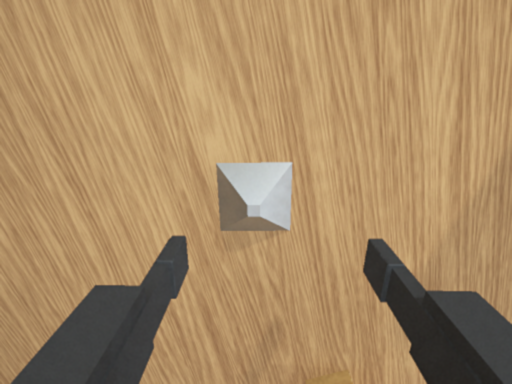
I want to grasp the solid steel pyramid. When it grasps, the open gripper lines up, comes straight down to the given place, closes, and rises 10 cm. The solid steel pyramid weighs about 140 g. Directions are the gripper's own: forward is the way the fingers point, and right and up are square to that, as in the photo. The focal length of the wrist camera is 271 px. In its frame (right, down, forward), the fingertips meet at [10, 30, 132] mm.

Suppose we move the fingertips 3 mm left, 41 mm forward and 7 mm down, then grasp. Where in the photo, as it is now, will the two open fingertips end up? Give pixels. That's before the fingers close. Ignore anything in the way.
[200, 227] and [335, 229]

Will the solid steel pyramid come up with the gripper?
No.

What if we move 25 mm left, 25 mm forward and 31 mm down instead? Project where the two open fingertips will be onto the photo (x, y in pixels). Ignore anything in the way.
[162, 272] and [302, 274]

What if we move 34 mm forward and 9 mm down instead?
[202, 233] and [342, 236]

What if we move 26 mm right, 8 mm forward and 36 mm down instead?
[241, 301] and [396, 304]

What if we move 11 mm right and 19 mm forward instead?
[216, 233] and [372, 236]

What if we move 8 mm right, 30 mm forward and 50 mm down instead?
[217, 294] and [349, 296]

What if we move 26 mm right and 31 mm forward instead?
[244, 224] and [390, 226]
